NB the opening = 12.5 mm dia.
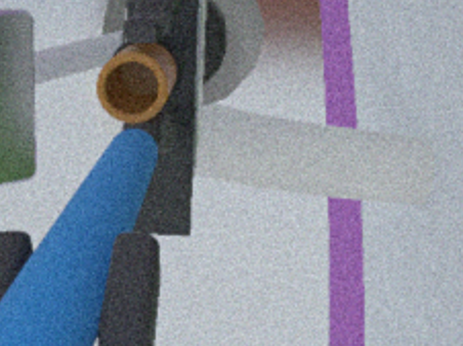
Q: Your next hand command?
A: Tilt the gripped pipe's rear end 2.1° down in the image, pivoting on its tip. Move the gripped pipe 15.2 mm up in the image. Then guide it straight in.
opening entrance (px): (131, 88)
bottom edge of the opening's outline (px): (132, 114)
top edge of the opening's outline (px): (131, 61)
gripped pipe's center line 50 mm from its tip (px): (98, 220)
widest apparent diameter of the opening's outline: 54 px
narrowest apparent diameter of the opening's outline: 53 px
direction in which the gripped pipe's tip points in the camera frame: [0.02, -0.35, 0.94]
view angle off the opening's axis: 12.1°
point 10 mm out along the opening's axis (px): (125, 95)
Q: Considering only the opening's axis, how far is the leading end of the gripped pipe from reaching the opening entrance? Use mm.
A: Hard to tell when looking along the axis: probably 0 to 4 mm. A look from the side would help.
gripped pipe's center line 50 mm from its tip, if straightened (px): (94, 231)
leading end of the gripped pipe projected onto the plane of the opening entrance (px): (133, 151)
